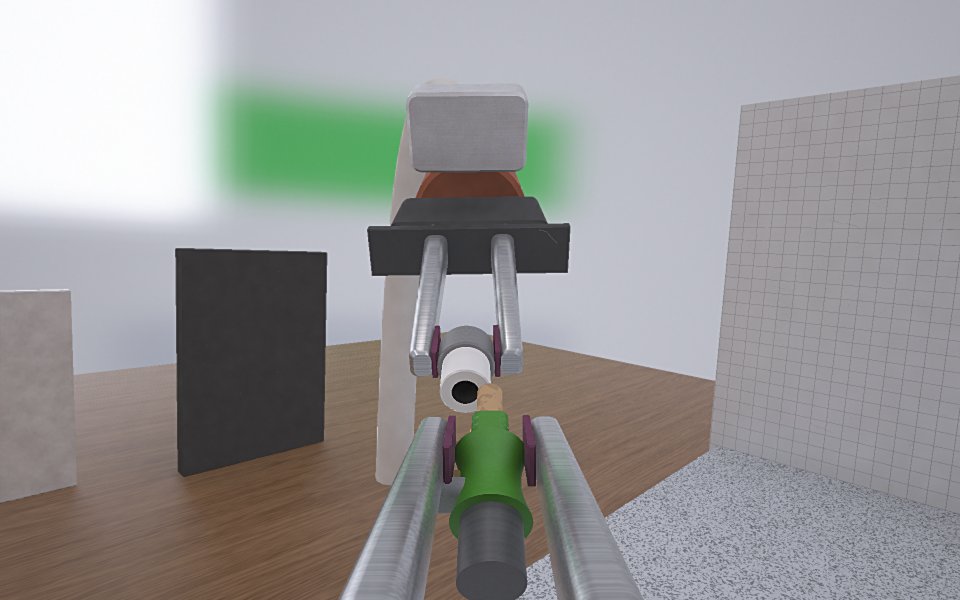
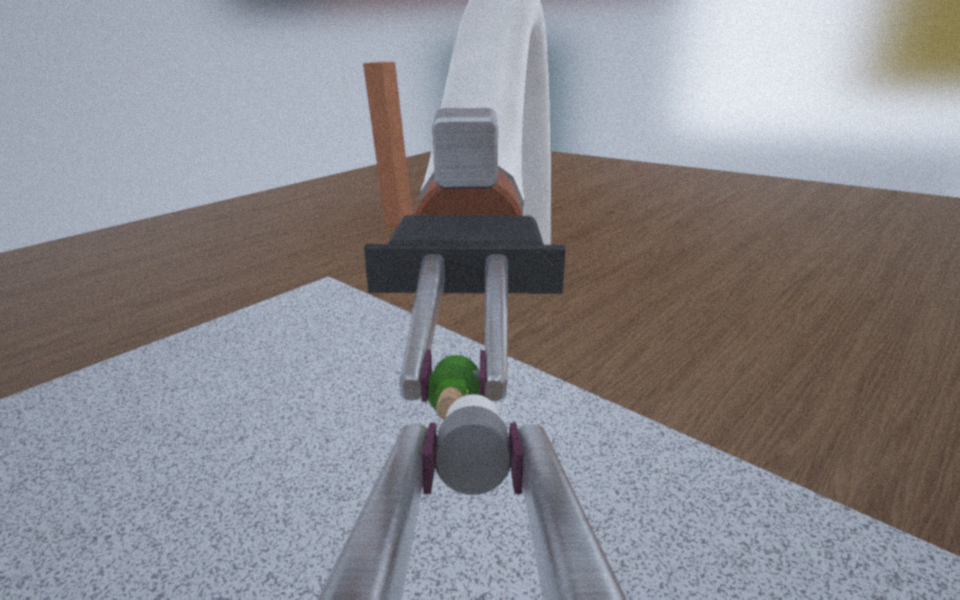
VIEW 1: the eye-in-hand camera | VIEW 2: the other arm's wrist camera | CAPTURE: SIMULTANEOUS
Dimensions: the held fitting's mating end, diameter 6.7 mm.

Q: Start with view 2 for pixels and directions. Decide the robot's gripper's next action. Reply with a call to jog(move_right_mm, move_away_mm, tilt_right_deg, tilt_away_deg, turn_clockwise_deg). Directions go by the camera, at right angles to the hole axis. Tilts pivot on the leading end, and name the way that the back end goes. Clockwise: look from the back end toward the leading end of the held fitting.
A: jog(6.7, 1.4, -1, -5, 0)
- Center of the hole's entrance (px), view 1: (465, 392)
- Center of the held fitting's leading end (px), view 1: (489, 392)
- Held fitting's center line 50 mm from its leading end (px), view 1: (491, 564)
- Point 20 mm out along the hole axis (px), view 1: (464, 439)
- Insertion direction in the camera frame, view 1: [-0.01, -0.41, 0.91]
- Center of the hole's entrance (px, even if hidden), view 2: (473, 420)
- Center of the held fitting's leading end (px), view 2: (448, 409)
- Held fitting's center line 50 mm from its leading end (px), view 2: (457, 374)
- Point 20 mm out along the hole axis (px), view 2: (473, 396)
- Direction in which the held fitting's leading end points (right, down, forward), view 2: [0.00, 0.05, -1.00]
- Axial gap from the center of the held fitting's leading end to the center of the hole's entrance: 3.2 mm
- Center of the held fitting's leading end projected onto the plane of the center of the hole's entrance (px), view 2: (447, 413)
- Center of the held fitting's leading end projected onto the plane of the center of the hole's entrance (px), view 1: (489, 386)
